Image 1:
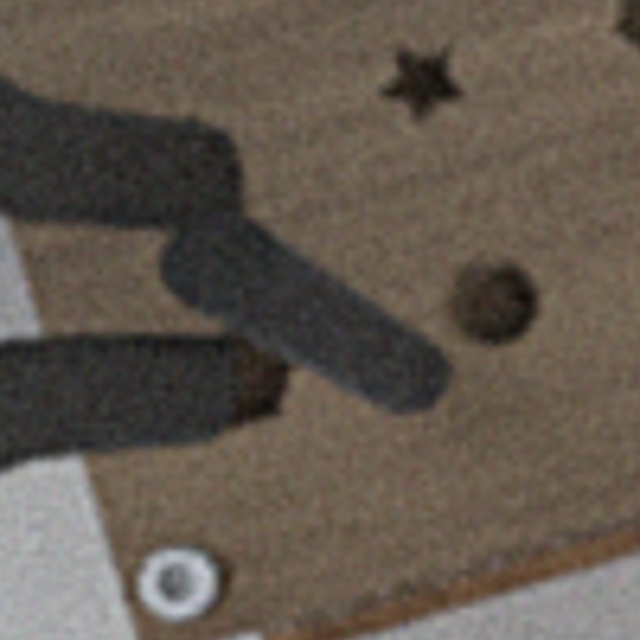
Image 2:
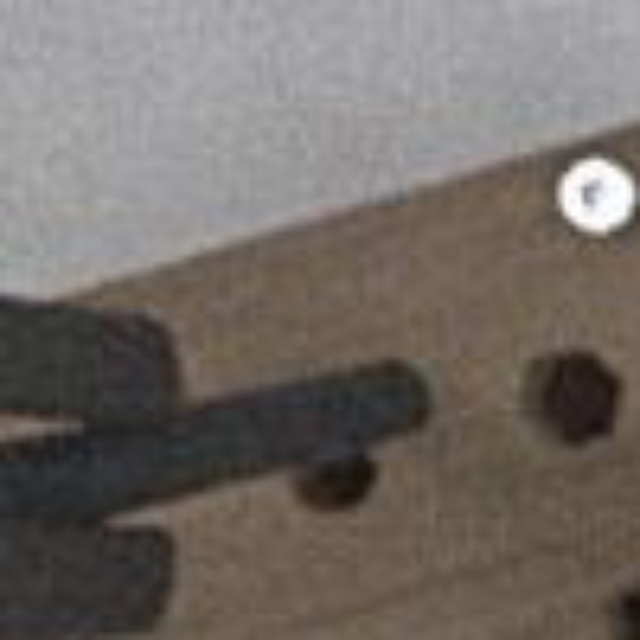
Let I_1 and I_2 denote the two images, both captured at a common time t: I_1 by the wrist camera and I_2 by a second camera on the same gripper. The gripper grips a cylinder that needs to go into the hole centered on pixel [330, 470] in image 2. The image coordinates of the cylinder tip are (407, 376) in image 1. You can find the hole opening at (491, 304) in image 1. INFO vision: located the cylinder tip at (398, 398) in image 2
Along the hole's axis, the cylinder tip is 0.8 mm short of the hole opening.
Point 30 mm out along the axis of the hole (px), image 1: (290, 285)
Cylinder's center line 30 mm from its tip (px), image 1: (265, 289)
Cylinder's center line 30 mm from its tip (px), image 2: (97, 471)
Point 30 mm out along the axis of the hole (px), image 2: (72, 476)
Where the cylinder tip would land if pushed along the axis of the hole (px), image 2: (403, 398)
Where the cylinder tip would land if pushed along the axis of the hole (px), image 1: (412, 376)
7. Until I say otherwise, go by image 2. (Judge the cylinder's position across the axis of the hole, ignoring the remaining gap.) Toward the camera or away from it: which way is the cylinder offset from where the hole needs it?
Toward
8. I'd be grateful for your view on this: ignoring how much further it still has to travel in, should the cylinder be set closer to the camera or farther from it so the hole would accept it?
farther
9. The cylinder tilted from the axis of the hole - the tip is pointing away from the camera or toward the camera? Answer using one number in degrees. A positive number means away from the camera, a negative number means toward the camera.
-8.6
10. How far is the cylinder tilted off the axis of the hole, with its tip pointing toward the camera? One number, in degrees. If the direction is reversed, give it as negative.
+8.6
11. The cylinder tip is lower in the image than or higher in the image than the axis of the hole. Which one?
Higher
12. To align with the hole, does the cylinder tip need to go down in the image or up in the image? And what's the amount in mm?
Down, 6 mm
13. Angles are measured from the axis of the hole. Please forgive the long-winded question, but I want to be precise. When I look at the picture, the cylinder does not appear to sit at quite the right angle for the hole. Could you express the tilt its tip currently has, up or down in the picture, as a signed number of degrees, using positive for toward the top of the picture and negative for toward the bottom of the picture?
+11.1°
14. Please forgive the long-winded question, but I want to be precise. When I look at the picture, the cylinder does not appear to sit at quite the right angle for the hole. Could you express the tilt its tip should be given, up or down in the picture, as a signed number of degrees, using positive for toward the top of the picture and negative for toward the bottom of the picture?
-11.1°
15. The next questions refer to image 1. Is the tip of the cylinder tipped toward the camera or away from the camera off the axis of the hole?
Away
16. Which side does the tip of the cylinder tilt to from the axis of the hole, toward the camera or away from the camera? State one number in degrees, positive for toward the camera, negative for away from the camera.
-8.1
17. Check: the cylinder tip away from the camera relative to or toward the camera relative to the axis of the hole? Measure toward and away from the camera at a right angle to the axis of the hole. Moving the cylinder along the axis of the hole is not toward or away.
Away
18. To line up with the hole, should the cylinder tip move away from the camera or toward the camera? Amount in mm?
Toward, 6 mm
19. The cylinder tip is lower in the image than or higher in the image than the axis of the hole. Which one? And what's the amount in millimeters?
Lower, 6 mm
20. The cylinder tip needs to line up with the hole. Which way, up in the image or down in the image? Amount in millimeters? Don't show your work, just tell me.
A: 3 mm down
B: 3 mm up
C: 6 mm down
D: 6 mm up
D
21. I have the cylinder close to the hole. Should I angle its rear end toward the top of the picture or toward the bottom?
Bottom
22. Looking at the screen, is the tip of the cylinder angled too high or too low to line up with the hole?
Too low
